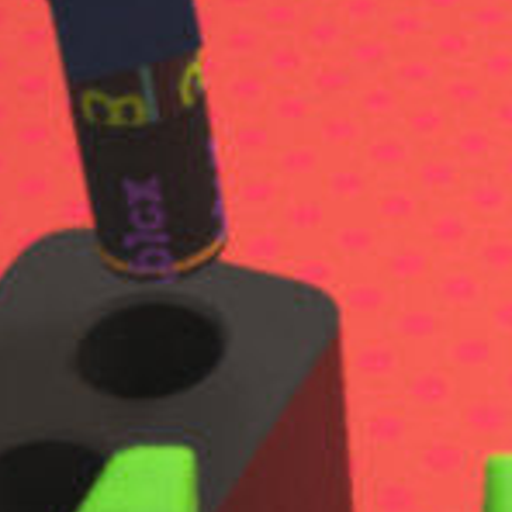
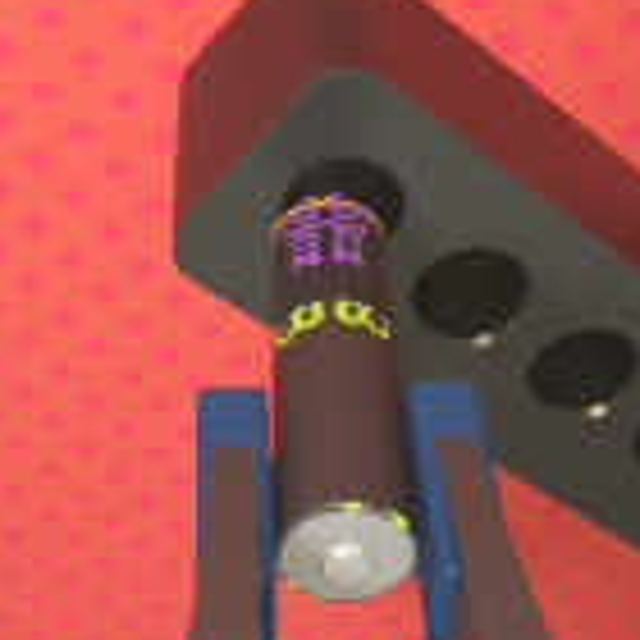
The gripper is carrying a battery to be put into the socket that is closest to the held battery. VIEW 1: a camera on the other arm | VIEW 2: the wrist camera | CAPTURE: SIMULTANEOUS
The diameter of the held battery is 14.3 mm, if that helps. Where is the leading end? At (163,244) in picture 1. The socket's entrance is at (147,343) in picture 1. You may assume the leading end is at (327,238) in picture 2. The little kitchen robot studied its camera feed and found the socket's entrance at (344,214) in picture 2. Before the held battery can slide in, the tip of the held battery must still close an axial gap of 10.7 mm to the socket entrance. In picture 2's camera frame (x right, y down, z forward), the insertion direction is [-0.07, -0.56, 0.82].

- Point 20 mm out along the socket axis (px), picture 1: (127,201)
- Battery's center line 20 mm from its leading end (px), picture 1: (136,91)
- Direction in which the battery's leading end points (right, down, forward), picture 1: [0.09, 0.76, 0.65]
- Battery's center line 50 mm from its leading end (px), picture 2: (346,557)
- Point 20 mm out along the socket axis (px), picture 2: (358,305)
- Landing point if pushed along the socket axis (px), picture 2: (321,192)
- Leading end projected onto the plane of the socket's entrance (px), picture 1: (173,319)
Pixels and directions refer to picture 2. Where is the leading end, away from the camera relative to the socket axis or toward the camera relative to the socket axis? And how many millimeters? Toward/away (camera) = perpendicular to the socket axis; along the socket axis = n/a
Toward, 4.0 mm
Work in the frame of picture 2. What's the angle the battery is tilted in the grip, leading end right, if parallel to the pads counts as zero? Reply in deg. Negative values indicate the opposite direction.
+2
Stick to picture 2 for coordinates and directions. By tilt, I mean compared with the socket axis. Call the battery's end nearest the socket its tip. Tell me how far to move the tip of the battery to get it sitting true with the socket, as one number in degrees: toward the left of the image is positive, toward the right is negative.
2°
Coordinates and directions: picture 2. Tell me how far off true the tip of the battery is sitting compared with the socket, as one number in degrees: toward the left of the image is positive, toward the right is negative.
-2°
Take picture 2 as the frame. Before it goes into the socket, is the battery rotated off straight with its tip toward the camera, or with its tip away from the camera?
It's rotated with its tip toward the camera.
